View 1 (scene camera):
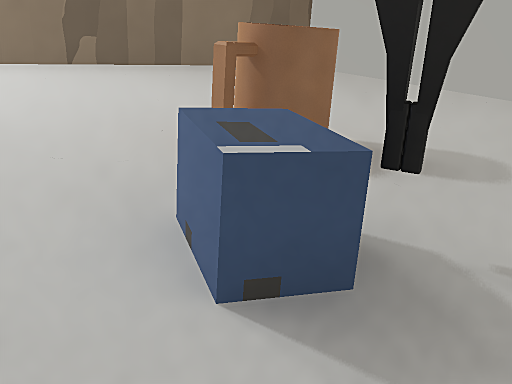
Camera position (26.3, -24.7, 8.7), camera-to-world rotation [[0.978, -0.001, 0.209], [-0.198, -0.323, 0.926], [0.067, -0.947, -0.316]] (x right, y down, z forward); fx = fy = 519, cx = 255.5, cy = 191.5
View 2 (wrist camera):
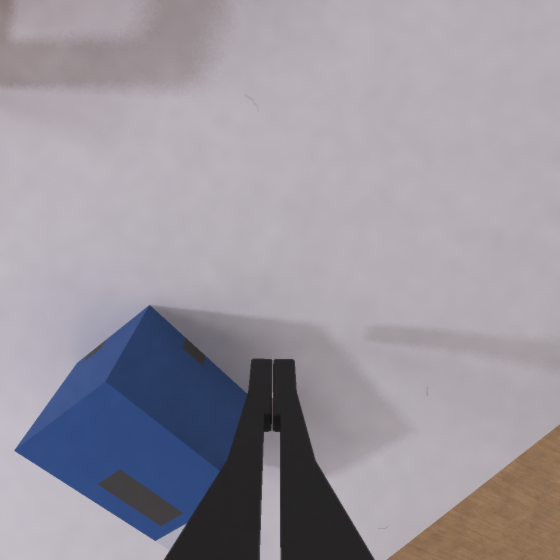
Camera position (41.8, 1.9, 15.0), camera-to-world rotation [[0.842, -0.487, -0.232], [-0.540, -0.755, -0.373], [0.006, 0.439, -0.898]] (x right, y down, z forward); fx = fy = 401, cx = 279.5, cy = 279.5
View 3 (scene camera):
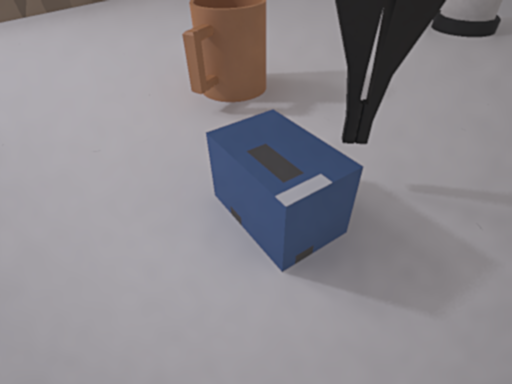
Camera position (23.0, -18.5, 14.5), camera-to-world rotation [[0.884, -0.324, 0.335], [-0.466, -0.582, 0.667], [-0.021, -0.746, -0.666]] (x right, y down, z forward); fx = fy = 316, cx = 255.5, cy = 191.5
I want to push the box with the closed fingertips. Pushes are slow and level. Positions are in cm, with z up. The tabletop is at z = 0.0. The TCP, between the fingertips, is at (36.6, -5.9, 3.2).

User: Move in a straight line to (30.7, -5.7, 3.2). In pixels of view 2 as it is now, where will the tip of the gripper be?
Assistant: (147, 429)

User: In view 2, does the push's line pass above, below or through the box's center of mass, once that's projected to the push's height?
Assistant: Above it

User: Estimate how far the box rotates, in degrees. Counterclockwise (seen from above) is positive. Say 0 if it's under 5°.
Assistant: 24
